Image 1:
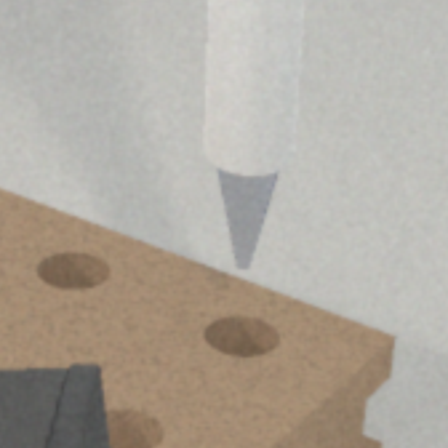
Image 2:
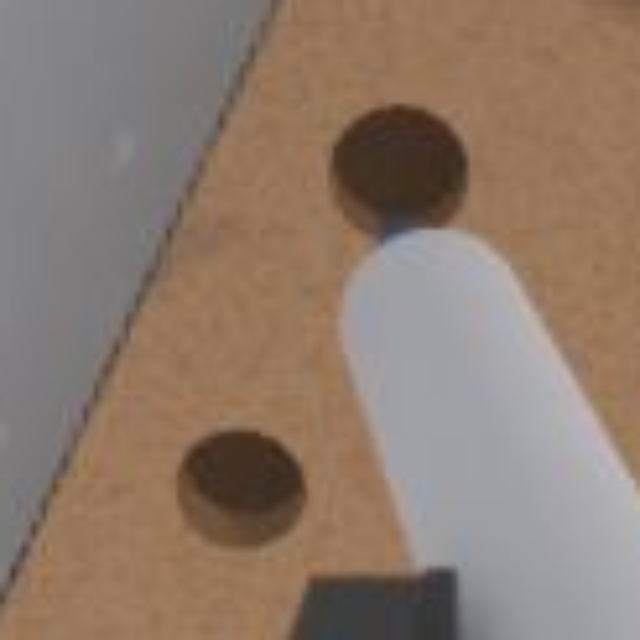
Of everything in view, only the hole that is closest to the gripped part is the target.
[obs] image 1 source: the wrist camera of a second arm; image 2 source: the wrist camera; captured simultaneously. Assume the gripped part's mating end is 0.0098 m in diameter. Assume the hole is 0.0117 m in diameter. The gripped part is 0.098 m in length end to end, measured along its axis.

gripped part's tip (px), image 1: [243, 265]
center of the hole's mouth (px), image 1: [242, 336]
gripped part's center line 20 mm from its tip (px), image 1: [248, 156]
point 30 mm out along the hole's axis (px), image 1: [253, 161]
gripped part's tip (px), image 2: [389, 226]
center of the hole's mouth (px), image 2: [398, 175]
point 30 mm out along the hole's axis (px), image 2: [394, 295]
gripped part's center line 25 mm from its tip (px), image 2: [439, 336]
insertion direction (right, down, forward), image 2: [0.02, -0.47, 0.88]
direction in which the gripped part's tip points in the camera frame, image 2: [-0.13, -0.46, 0.88]
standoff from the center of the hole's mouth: 12.1 mm
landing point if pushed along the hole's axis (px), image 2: [391, 182]
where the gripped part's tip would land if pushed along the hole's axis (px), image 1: [238, 333]

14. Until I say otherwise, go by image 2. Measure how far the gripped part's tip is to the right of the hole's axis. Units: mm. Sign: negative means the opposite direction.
-0.6

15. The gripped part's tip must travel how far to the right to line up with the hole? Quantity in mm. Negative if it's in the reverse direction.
+0.6

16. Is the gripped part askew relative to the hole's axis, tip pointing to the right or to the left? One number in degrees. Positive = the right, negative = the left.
-9

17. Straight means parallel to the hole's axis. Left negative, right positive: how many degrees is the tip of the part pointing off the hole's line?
-9°

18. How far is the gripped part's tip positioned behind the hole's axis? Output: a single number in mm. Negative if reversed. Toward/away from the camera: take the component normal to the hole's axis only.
+0.6

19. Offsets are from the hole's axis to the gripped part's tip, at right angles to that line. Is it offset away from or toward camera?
Away
